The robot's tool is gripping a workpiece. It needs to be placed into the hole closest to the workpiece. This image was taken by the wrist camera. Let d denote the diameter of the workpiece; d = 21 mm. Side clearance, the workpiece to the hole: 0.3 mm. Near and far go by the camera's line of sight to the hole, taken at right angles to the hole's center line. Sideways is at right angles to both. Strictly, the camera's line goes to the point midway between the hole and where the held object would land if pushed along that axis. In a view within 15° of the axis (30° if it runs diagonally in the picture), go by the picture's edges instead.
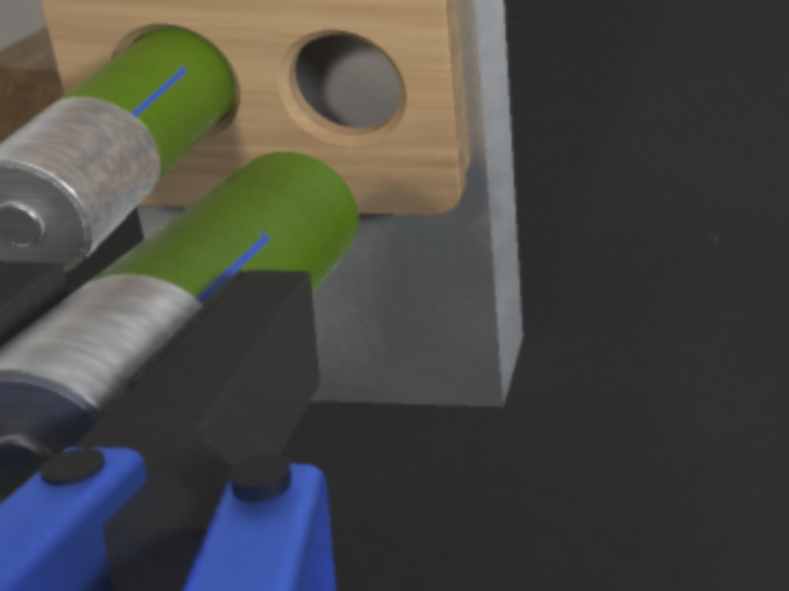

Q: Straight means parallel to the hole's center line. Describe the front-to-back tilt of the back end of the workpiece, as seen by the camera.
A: Leaning toward the camera
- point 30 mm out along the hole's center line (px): (286, 161)
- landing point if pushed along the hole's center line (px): (373, 98)
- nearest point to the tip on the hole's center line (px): (254, 202)
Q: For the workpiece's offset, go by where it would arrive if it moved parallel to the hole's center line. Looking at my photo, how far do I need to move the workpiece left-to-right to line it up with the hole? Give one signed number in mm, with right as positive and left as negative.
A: -5.8 mm
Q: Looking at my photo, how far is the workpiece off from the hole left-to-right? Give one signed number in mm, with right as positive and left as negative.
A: +5.8 mm
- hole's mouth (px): (342, 89)
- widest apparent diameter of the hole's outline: 116 px
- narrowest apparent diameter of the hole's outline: 96 px
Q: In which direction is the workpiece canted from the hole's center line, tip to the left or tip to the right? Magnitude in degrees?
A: 6 deg right
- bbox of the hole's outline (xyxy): [285, 38, 397, 139]
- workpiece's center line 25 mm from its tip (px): (224, 277)
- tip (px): (293, 213)
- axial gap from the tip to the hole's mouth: 44.1 mm
